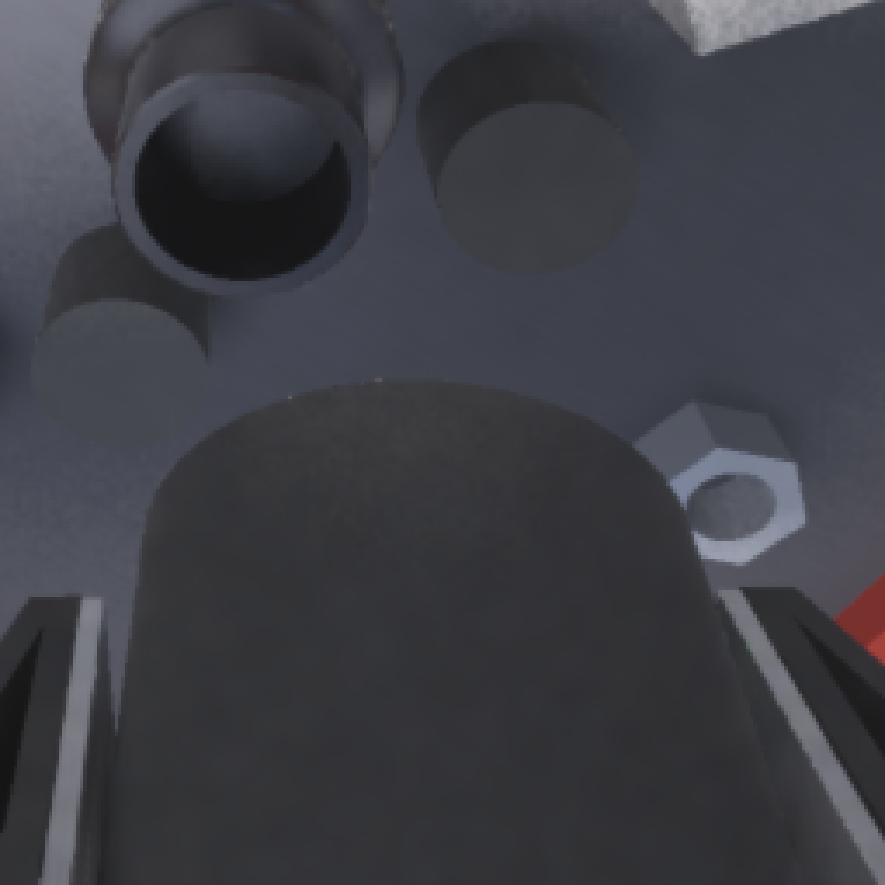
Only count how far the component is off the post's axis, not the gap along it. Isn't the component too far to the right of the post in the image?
Yes
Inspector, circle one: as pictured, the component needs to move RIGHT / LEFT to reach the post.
Left
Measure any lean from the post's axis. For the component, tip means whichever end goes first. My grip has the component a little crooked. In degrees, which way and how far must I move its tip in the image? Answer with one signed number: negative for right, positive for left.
3.3°
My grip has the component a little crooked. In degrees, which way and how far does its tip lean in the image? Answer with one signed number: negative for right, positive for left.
-3.3°
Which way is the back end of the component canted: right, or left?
It's canted left.
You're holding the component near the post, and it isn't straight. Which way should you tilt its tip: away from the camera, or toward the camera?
away
